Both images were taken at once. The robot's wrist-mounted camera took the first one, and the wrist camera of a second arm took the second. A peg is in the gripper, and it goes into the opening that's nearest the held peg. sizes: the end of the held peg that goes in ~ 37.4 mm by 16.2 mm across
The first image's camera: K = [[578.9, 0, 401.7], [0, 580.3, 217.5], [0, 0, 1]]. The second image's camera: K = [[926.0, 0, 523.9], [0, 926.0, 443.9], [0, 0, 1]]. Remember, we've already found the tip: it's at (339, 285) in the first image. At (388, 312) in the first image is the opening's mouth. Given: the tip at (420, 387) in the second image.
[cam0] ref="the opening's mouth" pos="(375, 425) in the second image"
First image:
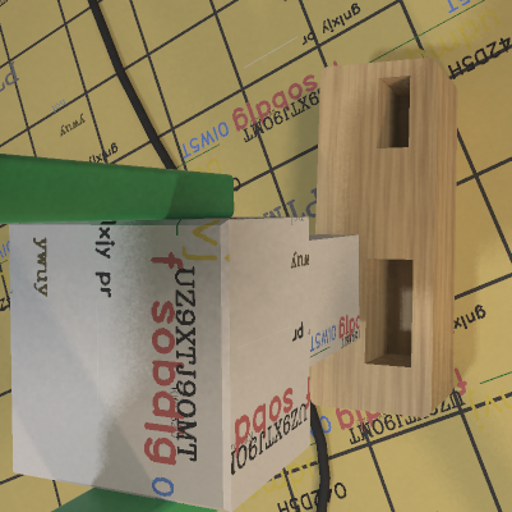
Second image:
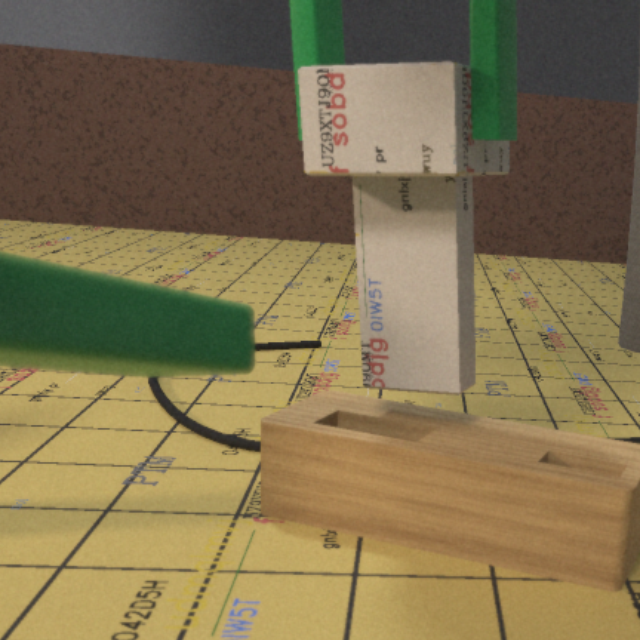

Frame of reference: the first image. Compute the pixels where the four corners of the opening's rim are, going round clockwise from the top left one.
(367, 258), (413, 259), (411, 367), (364, 363)

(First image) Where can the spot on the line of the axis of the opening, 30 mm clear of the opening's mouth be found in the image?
(358, 319)

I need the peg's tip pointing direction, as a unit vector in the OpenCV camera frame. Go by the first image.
[0.31, -0.02, 0.95]

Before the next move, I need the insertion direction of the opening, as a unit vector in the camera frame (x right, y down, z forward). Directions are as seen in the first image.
[0.31, 0.07, 0.95]

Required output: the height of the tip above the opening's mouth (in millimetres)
12.1

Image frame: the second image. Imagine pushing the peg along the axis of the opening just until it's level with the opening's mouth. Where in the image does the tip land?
(418, 419)

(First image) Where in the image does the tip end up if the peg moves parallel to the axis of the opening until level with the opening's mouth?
(352, 284)

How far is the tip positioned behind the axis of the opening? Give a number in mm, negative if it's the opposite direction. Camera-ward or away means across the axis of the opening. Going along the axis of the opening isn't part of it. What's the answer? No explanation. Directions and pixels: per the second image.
9.7

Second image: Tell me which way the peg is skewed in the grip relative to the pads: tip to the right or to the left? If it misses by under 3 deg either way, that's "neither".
neither

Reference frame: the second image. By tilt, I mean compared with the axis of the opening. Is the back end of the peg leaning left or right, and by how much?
Left, 5°

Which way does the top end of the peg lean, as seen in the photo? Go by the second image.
Left

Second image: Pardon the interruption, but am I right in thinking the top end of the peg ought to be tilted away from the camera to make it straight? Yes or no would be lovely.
No
